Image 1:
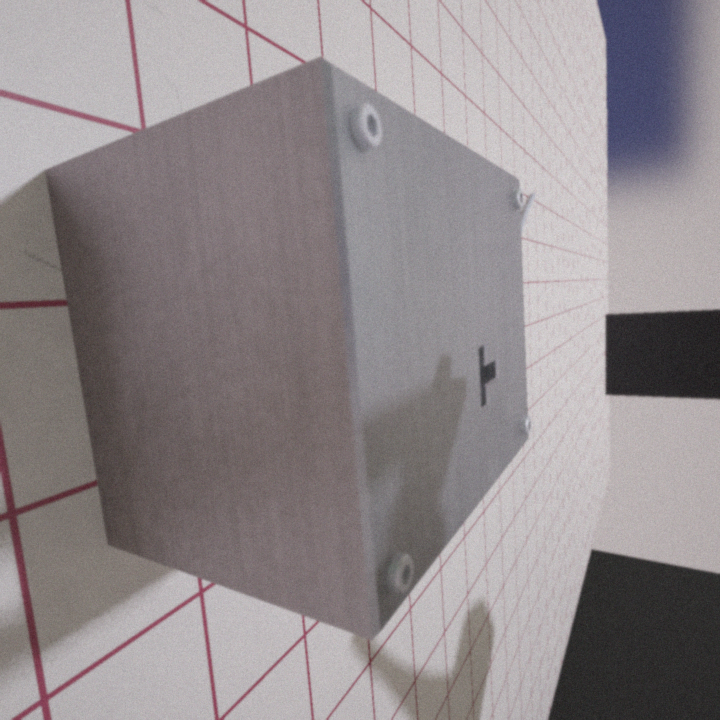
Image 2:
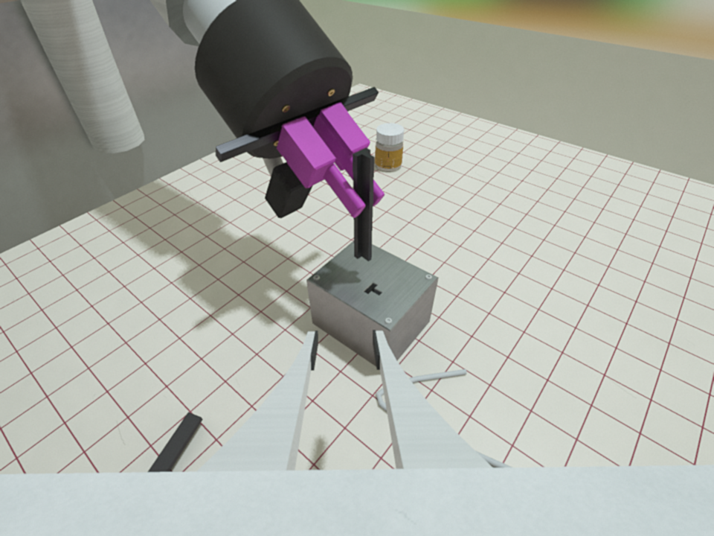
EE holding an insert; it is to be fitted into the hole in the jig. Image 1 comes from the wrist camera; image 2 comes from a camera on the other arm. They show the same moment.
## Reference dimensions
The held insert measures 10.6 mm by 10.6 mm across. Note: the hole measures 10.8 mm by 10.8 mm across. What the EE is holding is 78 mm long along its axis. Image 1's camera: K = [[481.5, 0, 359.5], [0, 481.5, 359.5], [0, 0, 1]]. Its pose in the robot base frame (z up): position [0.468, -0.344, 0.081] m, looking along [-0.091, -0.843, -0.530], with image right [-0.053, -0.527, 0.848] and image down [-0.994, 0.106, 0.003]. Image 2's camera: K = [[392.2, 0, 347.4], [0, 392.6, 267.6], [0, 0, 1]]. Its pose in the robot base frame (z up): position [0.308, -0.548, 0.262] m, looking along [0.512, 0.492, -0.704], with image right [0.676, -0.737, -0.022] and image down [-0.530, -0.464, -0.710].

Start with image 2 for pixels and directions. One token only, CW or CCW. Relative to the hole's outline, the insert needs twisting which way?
CCW
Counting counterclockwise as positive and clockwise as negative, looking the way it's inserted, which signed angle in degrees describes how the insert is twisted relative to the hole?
-9°
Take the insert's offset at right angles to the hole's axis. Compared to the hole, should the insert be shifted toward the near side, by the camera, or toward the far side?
Toward the near side, 12 mm.
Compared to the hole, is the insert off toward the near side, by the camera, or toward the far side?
Toward the far side, 12 mm.
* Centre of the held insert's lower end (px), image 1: (608, 354)
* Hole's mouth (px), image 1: (489, 373)
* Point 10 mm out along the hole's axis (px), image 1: (546, 374)
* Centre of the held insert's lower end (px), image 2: (364, 256)
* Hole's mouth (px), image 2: (374, 290)
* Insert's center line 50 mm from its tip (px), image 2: (365, 196)
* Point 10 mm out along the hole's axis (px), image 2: (374, 280)
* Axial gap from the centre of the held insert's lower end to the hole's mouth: 21 mm
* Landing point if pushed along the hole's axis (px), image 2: (364, 277)
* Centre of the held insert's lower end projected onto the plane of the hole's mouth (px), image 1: (463, 355)
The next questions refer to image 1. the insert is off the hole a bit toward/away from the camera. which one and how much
toward, 14 mm
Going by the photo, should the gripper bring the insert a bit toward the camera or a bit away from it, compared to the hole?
A bit away from the camera, 14 mm.
